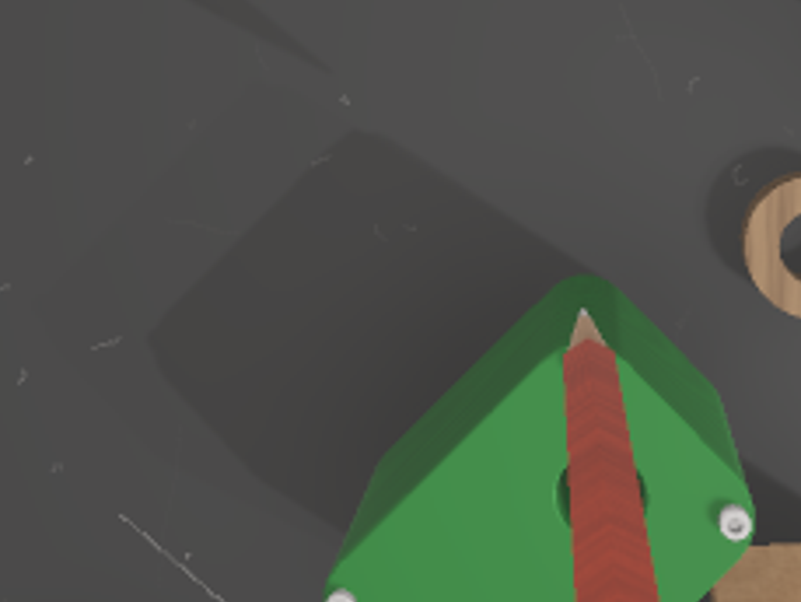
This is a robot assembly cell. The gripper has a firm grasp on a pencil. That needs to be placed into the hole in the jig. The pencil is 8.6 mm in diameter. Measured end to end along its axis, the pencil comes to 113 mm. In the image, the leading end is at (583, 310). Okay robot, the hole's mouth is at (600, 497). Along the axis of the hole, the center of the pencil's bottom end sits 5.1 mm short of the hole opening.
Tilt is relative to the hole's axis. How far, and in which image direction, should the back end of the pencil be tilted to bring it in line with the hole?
3° to the left
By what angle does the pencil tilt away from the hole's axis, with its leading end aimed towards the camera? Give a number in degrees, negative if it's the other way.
1
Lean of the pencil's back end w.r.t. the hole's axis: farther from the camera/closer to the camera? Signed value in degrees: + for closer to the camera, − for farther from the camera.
-1
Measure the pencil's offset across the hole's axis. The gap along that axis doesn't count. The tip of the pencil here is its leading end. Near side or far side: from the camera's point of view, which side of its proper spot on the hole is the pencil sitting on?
Near side
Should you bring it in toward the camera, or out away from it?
Out away from it
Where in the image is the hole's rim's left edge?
(555, 496)
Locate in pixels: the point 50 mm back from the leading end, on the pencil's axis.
(604, 500)
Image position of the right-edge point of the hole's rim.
(645, 499)
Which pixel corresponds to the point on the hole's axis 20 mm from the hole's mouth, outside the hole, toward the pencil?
(601, 579)
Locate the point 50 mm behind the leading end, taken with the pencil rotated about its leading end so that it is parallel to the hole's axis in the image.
(578, 488)
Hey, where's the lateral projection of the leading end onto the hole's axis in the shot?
(600, 516)
